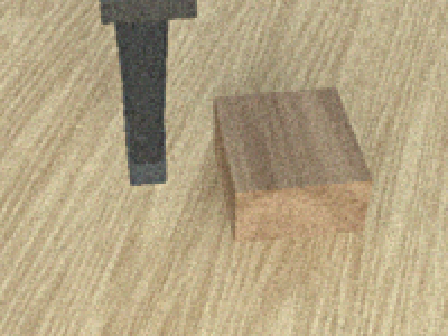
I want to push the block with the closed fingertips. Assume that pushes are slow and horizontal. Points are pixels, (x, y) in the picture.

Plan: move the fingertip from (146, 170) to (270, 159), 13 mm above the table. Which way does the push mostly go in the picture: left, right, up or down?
right

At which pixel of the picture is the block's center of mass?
(287, 162)

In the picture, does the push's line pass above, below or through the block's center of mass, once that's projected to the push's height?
Through it

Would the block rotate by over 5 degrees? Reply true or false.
false
